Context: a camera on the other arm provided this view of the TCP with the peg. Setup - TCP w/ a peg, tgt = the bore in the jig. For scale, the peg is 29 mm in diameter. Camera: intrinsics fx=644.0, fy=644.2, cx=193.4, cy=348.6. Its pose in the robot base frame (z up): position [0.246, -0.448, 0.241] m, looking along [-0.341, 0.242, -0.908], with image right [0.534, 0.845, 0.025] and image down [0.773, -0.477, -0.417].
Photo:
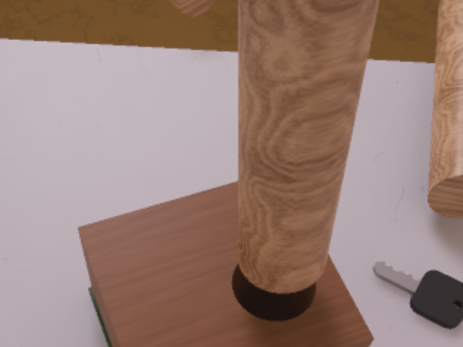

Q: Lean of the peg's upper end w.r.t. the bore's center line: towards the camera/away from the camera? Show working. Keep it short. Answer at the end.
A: If it were straight, the peg would be seen about 34° from end-on
It's seen about 37° from end-on
Its upper end leans 37 - 34 = 3° away from the camera, so its leading end points towards the camera
So: Away
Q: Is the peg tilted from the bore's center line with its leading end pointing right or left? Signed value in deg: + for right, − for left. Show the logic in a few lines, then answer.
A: Leading end at [282, 256]
50 mm back along its center line: [293, 140]
If it were straight, that would be at [310, 150]
The difference has a component of 19.2 px left
At about 3.86 px/mm, that's 19.2 / 3.86 = 5.0 mm
Its upper end leans asin(5.0 / 50) = 6° that way, so its leading end points right
So: 6
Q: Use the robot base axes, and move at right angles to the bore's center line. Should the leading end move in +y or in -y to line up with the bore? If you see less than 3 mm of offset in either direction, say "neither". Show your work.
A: Move right ≈ -0.2 mm, along [0.75, 0.66, 0.00]
Move away from the camera ≈ -2.4 mm, along [-0.66, 0.75, 0.00]
y: -0.2 × 0.66 + -2.4 × 0.75 = -1.9 mm
So: neither
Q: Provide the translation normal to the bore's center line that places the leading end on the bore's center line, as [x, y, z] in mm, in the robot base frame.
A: [1.4, -1.9, 0.0]
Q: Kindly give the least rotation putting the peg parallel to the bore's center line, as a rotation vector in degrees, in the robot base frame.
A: [-2, 6, 0]
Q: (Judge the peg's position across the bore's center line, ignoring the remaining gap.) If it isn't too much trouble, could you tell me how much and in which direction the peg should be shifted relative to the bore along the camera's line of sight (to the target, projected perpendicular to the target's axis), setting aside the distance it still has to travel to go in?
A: 2.4 mm toward the camera
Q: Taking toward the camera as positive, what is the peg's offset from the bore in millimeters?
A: -2.4 mm
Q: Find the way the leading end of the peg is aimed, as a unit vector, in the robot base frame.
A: [0.10, 0.03, -0.99]
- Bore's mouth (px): [274, 283]
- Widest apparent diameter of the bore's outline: 85 px
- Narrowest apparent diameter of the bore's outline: 72 px
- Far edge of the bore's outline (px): [283, 249]
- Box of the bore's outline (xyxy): [231, 248, 316, 321]
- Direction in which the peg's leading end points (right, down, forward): [0.06, 0.48, 0.88]
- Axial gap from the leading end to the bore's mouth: 13.8 mm
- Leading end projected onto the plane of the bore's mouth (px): [276, 278]
